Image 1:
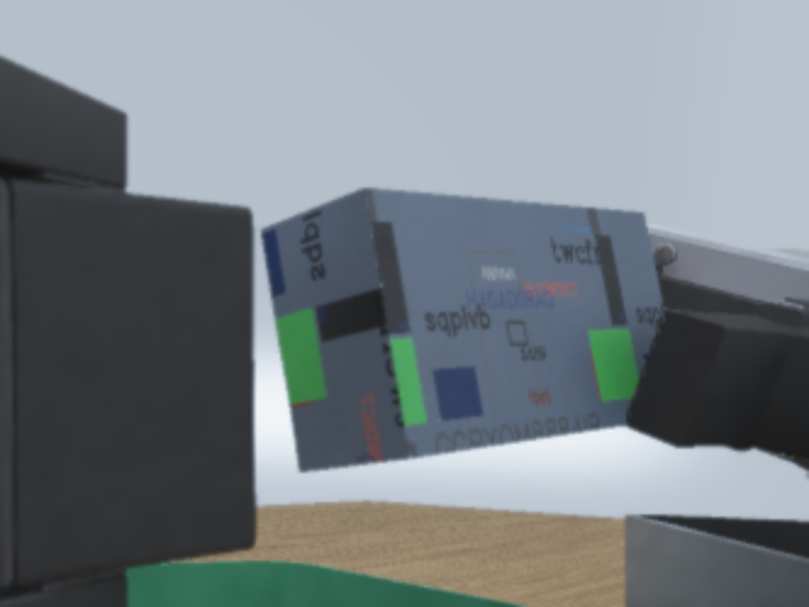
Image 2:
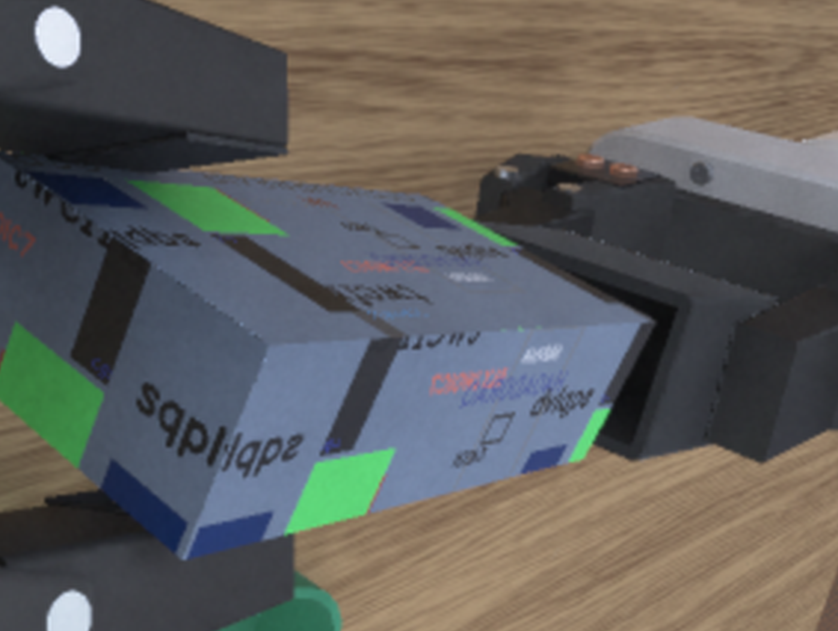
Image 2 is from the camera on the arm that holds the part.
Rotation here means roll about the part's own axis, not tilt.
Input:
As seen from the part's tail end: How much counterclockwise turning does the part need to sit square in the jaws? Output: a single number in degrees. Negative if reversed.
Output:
+29
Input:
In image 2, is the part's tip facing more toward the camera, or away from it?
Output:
away
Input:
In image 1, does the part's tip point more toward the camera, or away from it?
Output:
toward
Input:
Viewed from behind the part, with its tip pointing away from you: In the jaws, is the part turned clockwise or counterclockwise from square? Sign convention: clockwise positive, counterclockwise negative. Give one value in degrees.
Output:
+29
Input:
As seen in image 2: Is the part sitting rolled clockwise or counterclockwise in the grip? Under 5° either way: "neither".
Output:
clockwise
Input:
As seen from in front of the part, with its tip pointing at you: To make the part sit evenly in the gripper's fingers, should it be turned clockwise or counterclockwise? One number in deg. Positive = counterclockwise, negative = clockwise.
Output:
-29
